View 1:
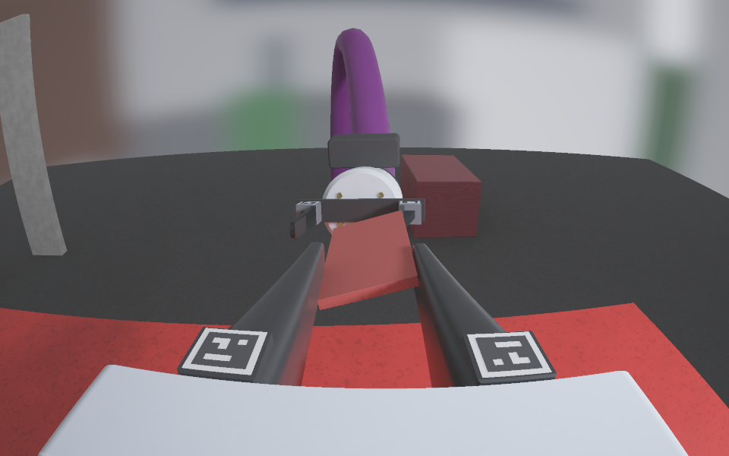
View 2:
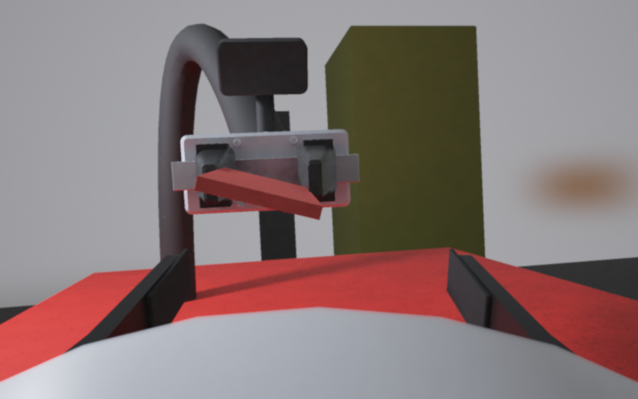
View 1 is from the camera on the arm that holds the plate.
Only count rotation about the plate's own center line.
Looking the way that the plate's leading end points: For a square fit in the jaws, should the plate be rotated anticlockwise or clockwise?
clockwise
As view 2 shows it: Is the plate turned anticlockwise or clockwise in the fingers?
clockwise
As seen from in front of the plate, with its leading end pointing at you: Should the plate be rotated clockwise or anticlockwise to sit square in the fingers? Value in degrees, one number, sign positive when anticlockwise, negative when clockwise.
+17
